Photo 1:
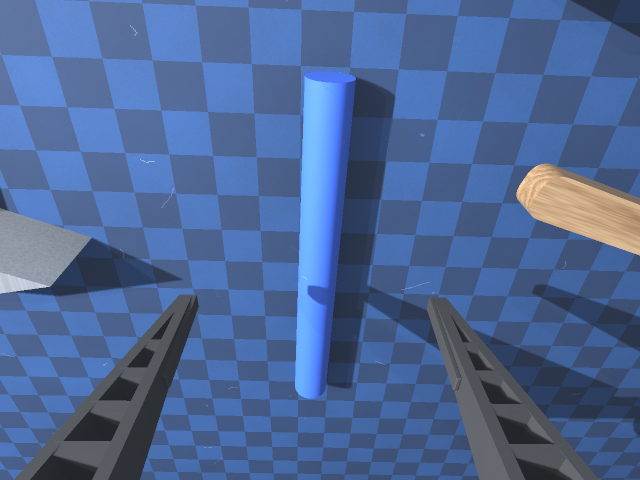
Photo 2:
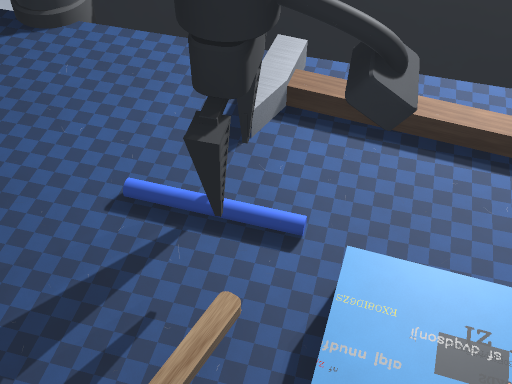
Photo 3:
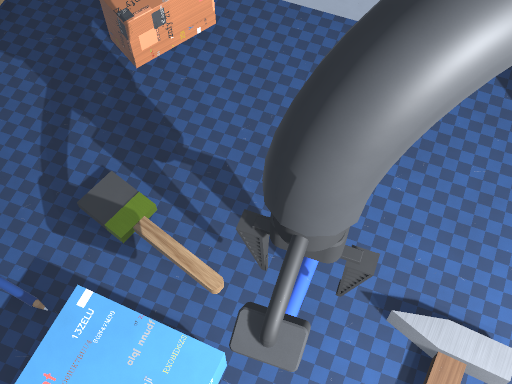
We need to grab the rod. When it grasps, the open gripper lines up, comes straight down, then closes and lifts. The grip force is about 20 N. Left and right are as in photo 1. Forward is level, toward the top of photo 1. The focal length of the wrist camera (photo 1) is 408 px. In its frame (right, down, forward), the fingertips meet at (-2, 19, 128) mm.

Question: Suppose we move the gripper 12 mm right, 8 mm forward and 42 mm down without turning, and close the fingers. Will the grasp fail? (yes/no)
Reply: no
